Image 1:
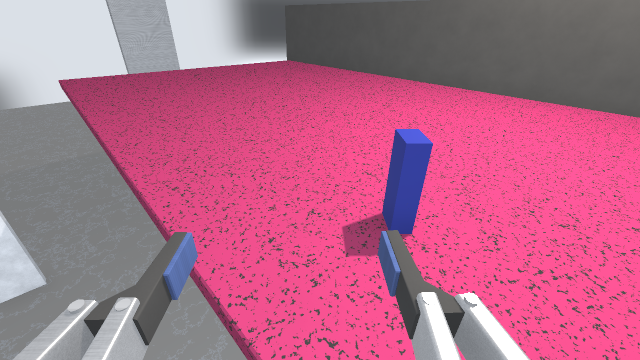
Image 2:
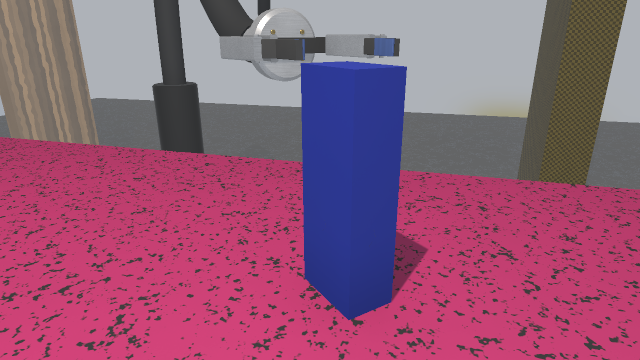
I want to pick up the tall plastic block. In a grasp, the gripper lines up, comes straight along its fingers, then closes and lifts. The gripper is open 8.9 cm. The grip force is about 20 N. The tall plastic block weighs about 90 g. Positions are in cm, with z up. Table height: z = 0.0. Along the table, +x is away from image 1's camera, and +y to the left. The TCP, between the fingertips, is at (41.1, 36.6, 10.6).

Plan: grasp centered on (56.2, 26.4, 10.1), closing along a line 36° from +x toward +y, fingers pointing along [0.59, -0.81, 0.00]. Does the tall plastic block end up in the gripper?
No.
